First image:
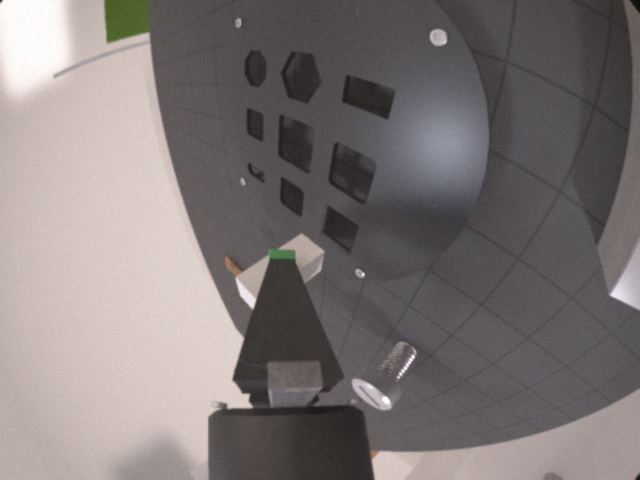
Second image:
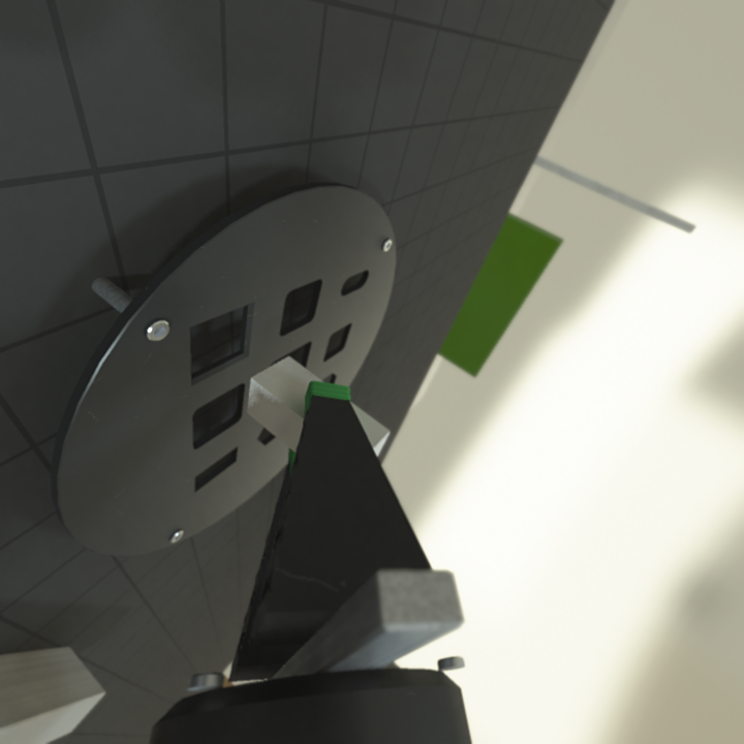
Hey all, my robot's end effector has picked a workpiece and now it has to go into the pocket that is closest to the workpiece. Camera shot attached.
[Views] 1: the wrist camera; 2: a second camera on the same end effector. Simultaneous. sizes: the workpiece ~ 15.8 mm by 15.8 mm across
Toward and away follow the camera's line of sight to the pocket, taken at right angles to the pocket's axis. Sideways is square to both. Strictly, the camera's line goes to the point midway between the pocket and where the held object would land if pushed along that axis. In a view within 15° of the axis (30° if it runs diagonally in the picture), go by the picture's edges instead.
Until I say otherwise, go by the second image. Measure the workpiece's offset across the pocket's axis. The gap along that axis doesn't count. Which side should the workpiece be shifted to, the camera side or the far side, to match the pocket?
The far side, 1.2 mm.
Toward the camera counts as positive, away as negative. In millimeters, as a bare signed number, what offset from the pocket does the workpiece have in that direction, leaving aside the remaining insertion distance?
1.2
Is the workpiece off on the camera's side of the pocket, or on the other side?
the camera's side
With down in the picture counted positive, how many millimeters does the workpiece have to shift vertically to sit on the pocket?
-1.6 mm
